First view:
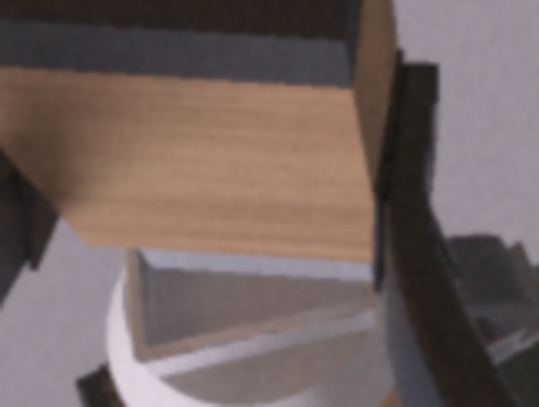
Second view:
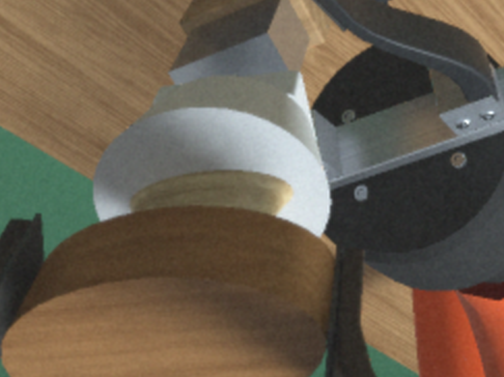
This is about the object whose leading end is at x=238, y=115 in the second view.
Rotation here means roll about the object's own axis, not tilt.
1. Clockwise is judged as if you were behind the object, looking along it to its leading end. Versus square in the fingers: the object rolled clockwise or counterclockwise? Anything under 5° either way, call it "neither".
counterclockwise
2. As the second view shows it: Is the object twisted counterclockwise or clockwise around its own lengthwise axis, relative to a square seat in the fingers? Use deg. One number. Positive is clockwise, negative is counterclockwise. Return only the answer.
-14
